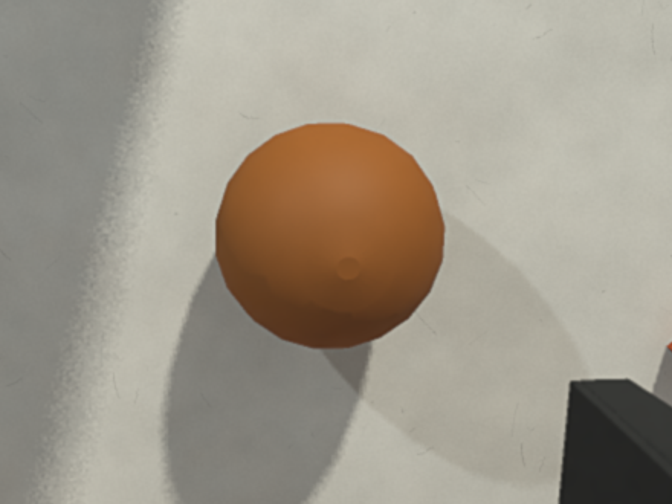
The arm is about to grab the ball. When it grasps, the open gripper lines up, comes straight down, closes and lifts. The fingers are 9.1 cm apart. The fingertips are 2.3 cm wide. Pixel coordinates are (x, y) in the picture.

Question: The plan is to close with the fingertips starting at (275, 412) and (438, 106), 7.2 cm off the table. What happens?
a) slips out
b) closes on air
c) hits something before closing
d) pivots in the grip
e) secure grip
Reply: b
